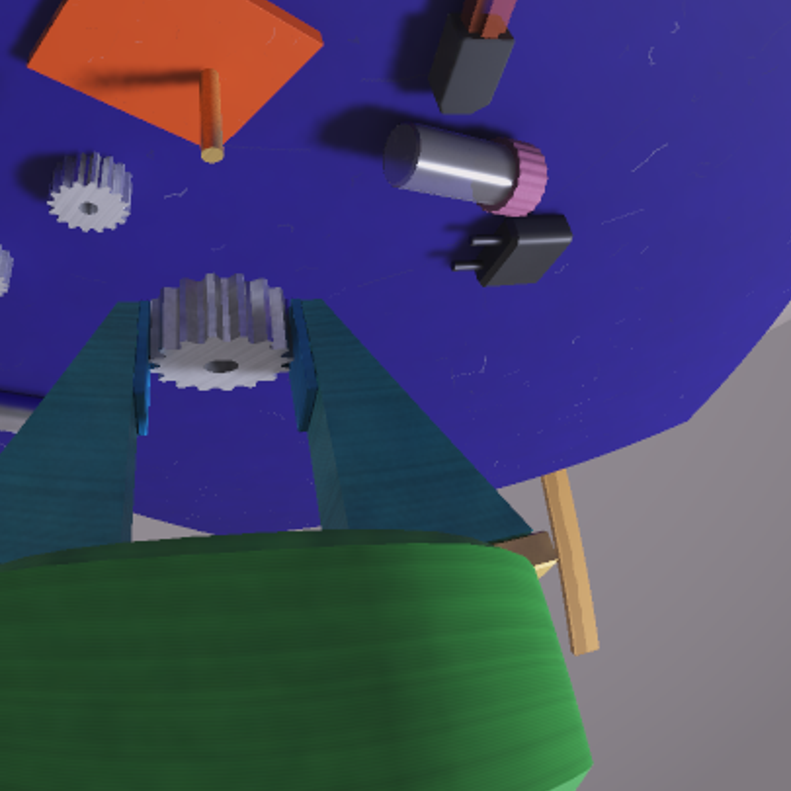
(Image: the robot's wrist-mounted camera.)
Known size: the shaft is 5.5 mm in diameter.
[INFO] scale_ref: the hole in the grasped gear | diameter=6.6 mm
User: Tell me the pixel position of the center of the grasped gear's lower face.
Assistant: [218, 307]

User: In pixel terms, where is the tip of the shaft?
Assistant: [212, 155]

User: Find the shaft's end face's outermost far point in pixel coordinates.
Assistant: [212, 162]

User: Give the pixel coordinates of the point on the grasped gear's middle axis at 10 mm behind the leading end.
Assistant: [220, 352]

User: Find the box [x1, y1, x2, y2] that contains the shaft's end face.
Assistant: [200, 147, 223, 162]

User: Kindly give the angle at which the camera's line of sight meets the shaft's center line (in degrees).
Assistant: 48°

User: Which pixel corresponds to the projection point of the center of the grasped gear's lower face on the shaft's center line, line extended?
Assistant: [218, 308]

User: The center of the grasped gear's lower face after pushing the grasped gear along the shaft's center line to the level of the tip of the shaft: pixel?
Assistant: [212, 153]

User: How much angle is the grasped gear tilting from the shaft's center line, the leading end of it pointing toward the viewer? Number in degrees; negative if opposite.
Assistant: 0
